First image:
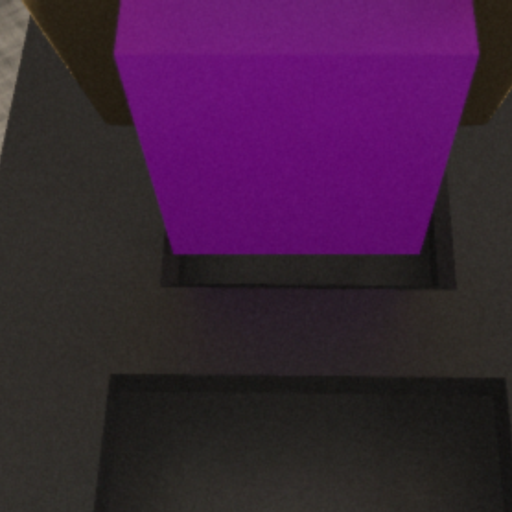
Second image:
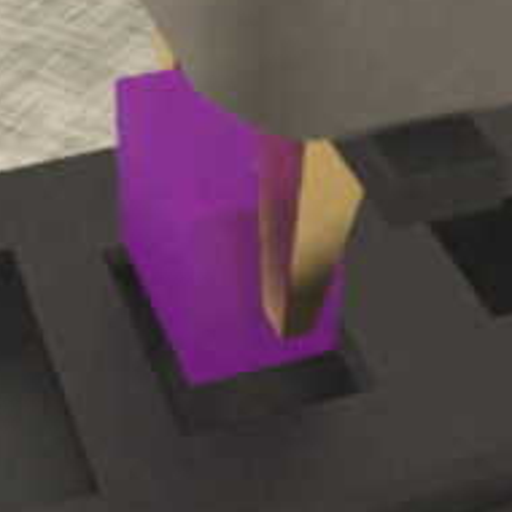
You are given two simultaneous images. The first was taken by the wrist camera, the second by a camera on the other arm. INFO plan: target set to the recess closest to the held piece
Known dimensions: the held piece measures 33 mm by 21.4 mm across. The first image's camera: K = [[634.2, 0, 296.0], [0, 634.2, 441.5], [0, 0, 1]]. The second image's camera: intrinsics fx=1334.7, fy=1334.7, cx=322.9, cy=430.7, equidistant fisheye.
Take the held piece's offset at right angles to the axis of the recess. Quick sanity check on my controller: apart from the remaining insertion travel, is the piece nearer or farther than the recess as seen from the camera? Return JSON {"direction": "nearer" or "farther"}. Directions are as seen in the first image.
{"direction": "nearer"}
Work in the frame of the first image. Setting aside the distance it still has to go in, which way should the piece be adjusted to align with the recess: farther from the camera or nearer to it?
Farther
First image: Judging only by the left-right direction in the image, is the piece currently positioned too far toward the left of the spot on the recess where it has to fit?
Yes
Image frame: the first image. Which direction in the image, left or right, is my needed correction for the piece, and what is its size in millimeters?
Right, 1.8 mm
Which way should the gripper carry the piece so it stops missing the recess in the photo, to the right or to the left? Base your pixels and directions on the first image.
It should carry it to the right.
